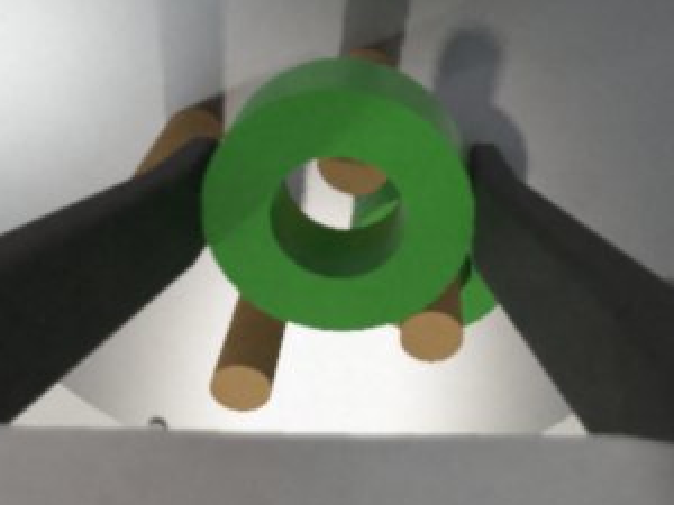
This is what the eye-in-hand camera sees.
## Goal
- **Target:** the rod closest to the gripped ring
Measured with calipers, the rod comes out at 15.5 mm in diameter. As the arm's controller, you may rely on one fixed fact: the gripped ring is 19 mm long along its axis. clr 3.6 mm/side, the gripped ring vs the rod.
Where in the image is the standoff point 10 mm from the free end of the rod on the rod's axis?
[350, 186]
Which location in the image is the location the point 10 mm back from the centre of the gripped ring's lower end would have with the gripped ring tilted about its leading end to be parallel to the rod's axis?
[341, 201]
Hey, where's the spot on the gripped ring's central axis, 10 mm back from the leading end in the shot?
[342, 197]
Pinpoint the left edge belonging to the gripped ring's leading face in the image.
[224, 155]
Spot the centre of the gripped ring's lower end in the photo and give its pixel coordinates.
[345, 174]
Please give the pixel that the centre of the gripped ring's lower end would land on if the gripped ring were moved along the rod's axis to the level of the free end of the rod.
[351, 143]
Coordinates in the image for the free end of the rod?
[353, 162]
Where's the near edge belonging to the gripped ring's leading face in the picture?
[364, 59]
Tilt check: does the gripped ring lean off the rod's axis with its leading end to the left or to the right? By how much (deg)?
0 degrees
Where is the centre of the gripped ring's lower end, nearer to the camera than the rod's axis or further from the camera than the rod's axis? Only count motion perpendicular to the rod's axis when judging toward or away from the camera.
Nearer
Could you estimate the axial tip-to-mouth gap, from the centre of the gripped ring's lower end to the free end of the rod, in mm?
13
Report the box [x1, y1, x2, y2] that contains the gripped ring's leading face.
[224, 57, 465, 278]
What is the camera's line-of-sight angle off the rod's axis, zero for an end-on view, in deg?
28
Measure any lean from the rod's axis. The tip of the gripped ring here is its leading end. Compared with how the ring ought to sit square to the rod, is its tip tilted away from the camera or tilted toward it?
Away from the camera
